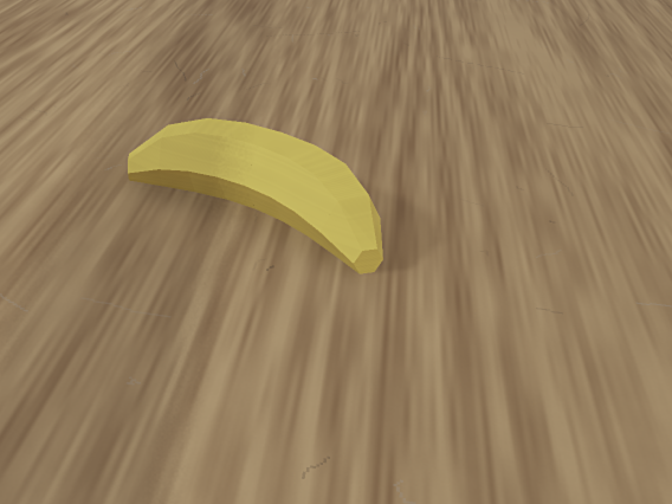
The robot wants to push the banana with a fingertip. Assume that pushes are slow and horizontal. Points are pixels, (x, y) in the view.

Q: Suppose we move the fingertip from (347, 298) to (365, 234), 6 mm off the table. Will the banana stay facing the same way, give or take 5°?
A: No.
